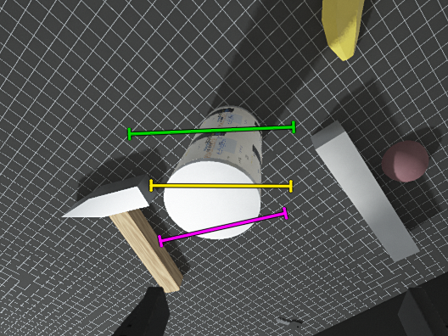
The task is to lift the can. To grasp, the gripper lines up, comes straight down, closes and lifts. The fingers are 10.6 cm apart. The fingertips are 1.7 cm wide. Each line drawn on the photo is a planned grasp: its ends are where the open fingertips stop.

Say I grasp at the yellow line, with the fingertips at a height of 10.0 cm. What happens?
It's held firmly, and lifts cleanly.
